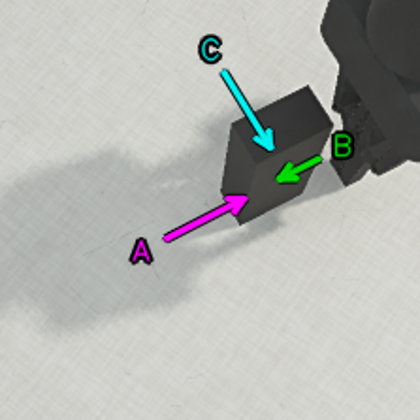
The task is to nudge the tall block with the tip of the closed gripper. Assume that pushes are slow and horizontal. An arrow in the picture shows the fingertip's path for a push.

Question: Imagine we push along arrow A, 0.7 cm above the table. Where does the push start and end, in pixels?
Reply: From [166, 238] to [244, 198]

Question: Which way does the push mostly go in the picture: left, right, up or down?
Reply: right

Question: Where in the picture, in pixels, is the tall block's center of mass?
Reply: [270, 162]

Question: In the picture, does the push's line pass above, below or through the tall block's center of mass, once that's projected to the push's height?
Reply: Through it

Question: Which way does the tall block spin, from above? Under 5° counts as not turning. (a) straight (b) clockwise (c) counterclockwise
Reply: a
